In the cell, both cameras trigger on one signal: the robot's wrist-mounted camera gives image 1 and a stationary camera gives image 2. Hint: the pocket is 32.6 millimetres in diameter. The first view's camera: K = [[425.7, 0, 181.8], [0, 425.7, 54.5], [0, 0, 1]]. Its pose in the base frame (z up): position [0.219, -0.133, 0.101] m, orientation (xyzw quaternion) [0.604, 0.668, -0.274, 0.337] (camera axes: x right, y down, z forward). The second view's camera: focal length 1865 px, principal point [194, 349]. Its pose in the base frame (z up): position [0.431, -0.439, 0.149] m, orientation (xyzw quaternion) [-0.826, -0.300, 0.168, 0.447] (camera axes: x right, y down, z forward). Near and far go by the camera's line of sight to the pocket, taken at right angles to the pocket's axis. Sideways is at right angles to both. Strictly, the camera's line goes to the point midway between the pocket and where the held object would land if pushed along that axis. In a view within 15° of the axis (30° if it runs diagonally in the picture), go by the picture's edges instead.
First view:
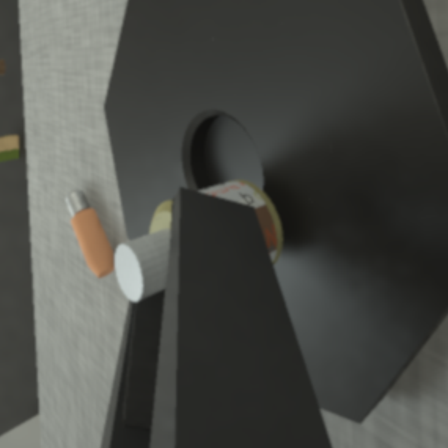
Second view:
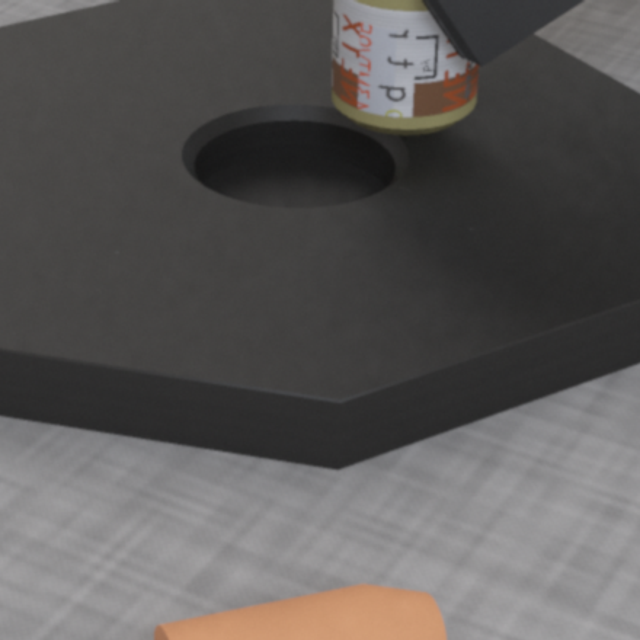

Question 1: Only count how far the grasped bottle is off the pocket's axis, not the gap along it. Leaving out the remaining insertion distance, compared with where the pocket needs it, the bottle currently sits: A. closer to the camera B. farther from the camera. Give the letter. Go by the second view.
B

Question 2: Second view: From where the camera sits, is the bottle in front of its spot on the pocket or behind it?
behind

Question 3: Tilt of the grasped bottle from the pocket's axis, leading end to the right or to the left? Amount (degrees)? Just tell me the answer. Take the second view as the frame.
Right, 1 degree

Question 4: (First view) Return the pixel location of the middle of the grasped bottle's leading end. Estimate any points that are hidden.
[252, 221]

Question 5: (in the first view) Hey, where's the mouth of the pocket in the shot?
[218, 168]

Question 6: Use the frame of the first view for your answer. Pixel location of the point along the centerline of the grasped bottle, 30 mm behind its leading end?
[163, 258]

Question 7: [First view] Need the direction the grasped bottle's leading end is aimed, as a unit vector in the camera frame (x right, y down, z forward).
[0.79, -0.04, 0.62]

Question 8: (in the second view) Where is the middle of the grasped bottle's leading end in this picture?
[403, 108]

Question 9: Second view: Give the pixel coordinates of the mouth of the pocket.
[294, 153]

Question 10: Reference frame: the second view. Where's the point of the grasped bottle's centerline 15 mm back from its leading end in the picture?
[407, 22]

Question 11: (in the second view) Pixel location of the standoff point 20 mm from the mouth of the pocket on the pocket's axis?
[297, 38]

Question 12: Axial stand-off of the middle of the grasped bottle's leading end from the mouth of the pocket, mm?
4 mm

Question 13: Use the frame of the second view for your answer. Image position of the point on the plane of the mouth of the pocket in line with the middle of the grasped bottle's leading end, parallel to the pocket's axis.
[402, 128]

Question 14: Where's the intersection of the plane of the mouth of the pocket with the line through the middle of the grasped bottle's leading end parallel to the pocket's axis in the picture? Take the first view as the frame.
[261, 218]
